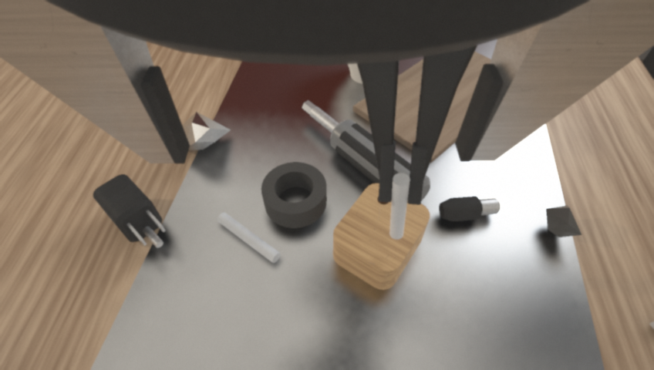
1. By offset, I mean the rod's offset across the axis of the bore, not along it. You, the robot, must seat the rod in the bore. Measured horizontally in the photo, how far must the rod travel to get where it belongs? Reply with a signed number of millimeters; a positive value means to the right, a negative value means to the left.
-11.0 mm

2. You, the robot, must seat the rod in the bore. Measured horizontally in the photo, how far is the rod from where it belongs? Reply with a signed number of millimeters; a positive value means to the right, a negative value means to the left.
+11.0 mm

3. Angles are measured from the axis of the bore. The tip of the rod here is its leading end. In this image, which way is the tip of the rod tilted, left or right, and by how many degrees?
Right, 4.5 degrees

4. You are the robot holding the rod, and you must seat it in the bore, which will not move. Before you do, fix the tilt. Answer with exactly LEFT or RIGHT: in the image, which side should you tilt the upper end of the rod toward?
RIGHT

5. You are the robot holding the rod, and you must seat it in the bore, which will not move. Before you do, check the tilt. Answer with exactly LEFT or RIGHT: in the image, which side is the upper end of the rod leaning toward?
LEFT

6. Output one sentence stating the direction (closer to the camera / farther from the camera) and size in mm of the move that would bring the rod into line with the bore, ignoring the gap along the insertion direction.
Move it 28.6 mm farther from the camera.

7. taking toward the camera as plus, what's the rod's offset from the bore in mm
+28.6 mm

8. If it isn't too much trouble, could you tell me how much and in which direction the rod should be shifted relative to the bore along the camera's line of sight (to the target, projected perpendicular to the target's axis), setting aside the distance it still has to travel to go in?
28.6 mm away from the camera

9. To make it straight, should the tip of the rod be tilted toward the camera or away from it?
The tip should be tilted 2.9° toward the camera.
